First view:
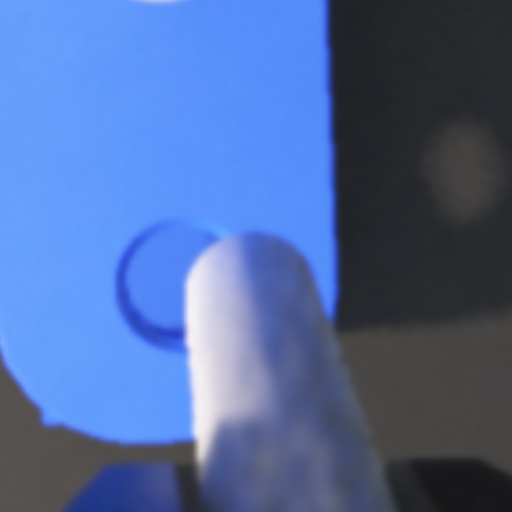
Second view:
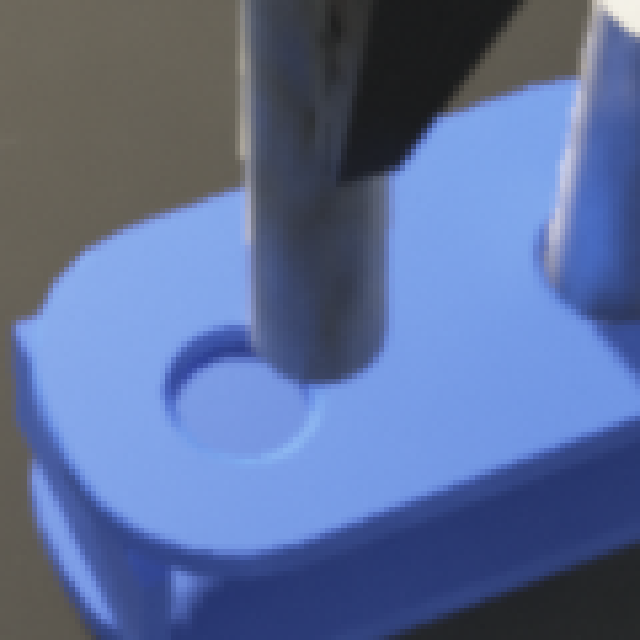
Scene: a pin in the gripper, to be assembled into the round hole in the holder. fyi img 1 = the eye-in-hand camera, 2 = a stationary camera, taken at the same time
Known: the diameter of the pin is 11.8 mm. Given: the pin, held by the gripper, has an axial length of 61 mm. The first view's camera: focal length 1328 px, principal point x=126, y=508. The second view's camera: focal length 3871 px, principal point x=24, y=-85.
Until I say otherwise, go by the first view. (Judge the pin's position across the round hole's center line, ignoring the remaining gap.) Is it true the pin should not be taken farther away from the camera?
No
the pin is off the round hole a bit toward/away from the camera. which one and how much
toward, 2.8 mm
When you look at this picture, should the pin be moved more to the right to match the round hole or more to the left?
left
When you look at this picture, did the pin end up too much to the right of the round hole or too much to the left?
right
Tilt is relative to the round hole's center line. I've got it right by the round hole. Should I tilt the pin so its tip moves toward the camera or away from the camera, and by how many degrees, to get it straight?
Tip away from the camera, 3°
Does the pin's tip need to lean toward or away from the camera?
It needs to lean away from the camera.
